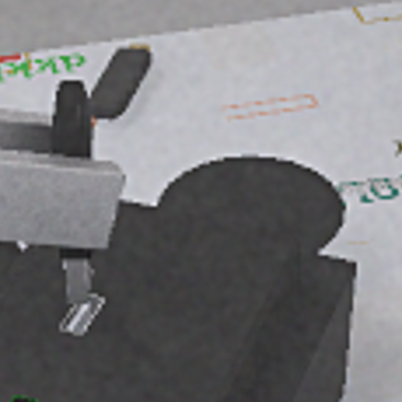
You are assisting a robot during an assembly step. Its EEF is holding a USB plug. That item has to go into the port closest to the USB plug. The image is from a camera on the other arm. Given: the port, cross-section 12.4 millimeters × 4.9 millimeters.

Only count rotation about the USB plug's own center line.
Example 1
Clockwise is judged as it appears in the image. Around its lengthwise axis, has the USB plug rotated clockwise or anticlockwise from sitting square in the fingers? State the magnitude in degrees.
Clockwise, 20°
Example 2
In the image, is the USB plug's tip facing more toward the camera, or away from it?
Away
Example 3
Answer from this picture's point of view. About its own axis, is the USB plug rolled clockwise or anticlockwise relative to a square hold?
Clockwise
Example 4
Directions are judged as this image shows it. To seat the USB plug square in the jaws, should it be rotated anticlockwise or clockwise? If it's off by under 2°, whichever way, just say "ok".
Anticlockwise
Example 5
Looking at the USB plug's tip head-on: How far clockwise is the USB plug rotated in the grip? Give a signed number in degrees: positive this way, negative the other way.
-20
